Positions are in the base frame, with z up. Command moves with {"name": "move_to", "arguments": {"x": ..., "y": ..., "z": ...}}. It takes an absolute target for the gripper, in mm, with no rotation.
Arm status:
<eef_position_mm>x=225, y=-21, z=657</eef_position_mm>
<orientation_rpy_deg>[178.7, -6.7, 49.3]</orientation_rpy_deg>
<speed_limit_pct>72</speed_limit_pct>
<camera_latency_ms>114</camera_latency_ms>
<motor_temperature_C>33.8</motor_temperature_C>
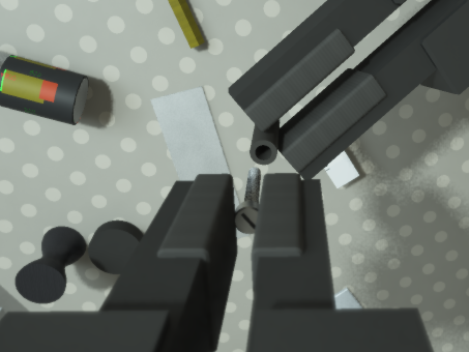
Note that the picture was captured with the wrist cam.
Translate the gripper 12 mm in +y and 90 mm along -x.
{"name": "move_to", "arguments": {"x": 135, "y": -9, "z": 657}}
